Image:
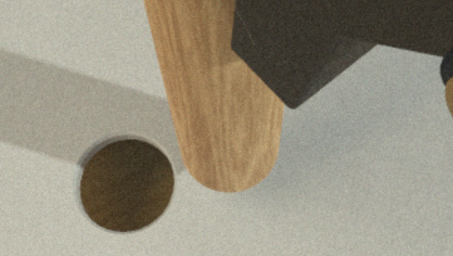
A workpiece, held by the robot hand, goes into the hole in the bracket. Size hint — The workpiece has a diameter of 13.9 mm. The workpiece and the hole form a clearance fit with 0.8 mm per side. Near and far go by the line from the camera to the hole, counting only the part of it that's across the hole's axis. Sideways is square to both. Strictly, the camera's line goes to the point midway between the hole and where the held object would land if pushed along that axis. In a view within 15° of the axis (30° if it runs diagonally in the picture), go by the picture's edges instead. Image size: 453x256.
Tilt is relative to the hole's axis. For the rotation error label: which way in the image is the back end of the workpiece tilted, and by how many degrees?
Right, 4°

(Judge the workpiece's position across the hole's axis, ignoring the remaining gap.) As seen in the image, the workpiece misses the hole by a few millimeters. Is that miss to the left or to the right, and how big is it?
To the right, 16 mm

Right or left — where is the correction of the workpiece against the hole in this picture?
Left

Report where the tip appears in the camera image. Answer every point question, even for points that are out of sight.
[229, 146]

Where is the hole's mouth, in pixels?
[124, 182]

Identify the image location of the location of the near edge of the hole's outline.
[147, 224]

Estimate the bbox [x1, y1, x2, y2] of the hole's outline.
[75, 134, 173, 231]

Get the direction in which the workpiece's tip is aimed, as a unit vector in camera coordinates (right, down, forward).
[0.06, 0.19, 0.98]

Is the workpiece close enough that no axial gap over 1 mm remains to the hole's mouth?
No

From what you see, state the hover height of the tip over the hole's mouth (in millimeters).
9 mm

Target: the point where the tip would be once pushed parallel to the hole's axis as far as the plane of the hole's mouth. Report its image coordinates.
[234, 163]
